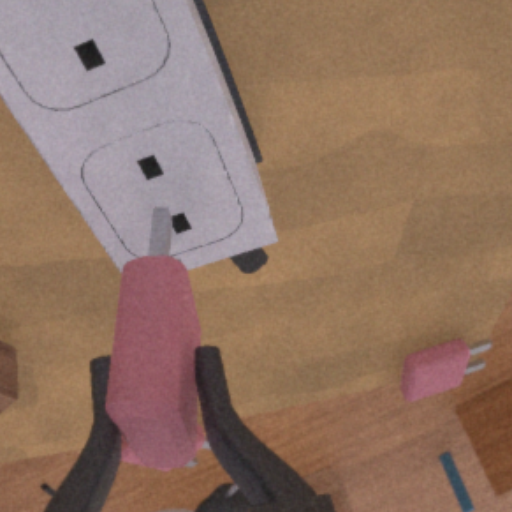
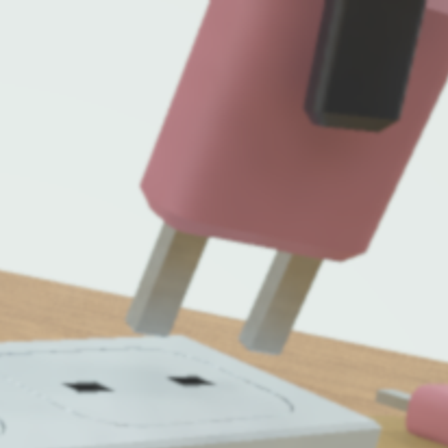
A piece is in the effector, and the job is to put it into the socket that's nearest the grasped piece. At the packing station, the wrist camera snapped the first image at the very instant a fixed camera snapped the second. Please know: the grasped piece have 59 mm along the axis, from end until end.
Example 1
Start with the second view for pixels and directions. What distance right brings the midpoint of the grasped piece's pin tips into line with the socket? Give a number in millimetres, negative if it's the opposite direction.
-8
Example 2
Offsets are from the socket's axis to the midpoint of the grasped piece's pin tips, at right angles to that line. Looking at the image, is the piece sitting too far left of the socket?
No
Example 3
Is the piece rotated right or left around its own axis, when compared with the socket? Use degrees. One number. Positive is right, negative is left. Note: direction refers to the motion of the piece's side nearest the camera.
-12
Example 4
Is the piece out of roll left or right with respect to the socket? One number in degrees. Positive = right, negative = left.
-12
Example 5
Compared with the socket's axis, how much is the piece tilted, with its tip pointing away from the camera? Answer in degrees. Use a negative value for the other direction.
5
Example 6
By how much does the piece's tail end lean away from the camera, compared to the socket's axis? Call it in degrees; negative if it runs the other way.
-5
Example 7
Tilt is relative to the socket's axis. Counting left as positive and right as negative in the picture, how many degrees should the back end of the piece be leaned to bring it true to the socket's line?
10°
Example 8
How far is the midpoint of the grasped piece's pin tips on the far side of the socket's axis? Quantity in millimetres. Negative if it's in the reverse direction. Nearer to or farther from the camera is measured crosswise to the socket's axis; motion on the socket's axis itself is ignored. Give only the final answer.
4
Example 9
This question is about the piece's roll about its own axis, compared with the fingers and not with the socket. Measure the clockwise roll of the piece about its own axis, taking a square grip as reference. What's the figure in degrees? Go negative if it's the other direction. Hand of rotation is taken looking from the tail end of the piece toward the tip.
-11
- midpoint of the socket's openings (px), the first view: (165, 196)
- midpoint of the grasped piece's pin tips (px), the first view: (169, 240)
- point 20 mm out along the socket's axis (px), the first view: (171, 247)
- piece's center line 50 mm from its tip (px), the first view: (156, 408)
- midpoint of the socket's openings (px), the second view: (140, 384)
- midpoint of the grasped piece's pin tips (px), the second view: (203, 340)
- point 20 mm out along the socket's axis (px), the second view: (166, 260)
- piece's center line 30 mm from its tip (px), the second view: (279, 160)
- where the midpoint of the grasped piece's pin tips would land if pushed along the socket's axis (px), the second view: (192, 387)
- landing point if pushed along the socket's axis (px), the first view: (167, 221)
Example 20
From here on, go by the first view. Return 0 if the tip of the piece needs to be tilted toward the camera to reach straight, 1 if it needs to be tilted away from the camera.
1
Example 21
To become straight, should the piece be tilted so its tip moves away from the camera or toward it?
It should be tilted so its tip moves away from the camera.
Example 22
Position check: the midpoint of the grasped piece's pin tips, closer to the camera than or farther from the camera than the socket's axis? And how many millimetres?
farther, 9 mm
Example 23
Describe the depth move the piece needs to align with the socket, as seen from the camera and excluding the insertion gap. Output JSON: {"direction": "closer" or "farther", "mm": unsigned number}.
{"direction": "closer", "mm": 9}
